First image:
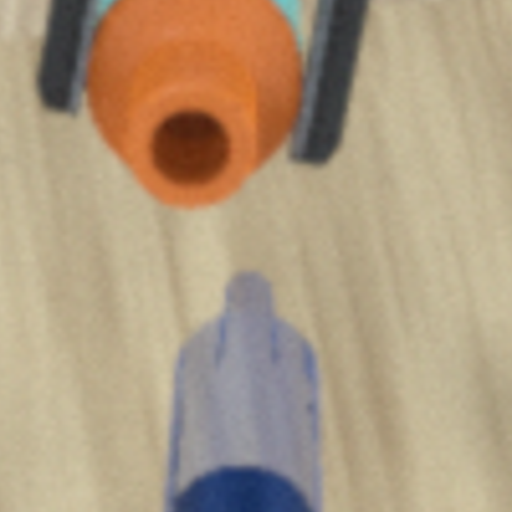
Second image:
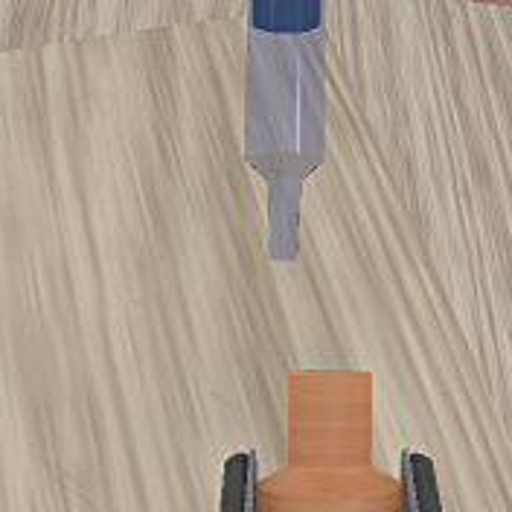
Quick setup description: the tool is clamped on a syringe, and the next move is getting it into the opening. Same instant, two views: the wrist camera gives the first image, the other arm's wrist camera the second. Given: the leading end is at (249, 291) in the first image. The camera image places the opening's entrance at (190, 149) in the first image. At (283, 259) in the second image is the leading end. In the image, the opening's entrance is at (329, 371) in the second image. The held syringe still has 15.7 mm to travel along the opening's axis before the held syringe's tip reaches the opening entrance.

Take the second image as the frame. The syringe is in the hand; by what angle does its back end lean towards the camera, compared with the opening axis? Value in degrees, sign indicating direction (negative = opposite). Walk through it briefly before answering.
Leading end at (283, 259)
30 mm back along its center line: (285, 58)
If it were straight, that would be at (283, 55)
The difference has a component of 2.5 px further from the camera
At about 1.94 px/mm, that's 2.5 / 1.94 = 1.3 mm
Its back end leans asin(1.3 / 30) = 2° that way, so its leading end points nearer to the camera
So: -2

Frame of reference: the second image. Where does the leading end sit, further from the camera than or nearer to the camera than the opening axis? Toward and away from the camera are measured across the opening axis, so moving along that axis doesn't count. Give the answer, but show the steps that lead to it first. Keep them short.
The second image: leading end at (283, 259), opening at (329, 371)
The first image: leading end at (249, 291), opening at (190, 149)
Let g be the gap along the axis, d the offset away from the second image's camera, and s the offset to the right in the second image
s ≈ -6.4 mm
In the second image it looks 15.9 mm out along the axis: 1.0 g + 0.04 d = 15.9
In the first image it looks 11.3 mm out along the axis: 0.36 g + 0.92 d - 0.15 s = 11.3
Solving: g = 15.7 mm, d = 5.1 mm
So: further
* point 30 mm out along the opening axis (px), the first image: (183, 294)
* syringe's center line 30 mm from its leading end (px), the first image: (243, 482)
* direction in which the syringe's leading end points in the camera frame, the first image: [0.03, -0.61, 0.80]
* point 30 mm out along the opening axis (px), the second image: (329, 153)
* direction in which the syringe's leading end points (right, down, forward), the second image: [-0.01, 1.00, 0.09]
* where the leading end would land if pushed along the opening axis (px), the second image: (283, 370)
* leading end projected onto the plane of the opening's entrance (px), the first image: (248, 216)

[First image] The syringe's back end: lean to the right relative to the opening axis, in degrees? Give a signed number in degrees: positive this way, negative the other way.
-1
